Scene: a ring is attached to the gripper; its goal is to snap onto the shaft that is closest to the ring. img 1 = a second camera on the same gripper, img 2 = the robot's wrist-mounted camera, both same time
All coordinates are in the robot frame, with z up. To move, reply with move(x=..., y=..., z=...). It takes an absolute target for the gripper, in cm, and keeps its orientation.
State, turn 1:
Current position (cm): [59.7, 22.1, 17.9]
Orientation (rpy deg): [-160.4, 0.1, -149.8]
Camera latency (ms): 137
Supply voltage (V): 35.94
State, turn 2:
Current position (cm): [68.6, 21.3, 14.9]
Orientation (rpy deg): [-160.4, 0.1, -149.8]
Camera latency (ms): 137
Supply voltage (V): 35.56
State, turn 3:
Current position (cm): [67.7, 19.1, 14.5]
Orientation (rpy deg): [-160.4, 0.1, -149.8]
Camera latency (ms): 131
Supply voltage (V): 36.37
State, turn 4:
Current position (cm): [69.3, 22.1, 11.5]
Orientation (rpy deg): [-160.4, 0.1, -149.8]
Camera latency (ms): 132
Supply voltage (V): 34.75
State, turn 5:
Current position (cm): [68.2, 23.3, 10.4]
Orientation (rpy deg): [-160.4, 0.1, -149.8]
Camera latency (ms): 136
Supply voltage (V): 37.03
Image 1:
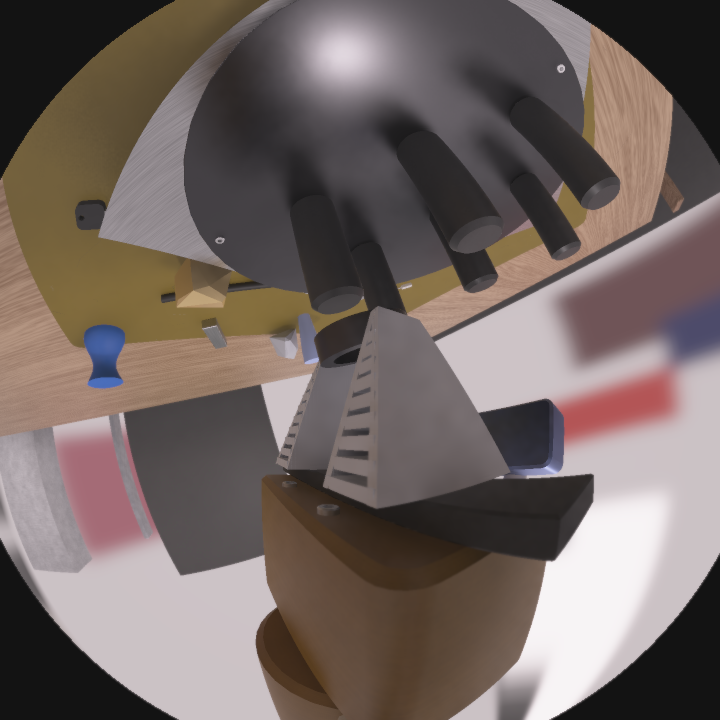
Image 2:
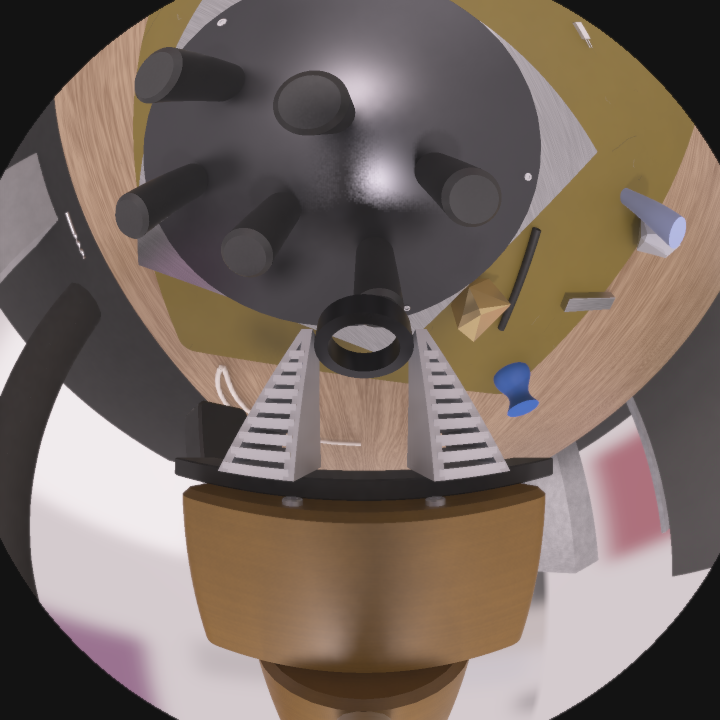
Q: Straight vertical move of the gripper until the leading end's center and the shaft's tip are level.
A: move(x=68.2, y=23.3, z=9.2)
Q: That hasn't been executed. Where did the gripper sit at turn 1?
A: [59.7, 22.1, 17.9]
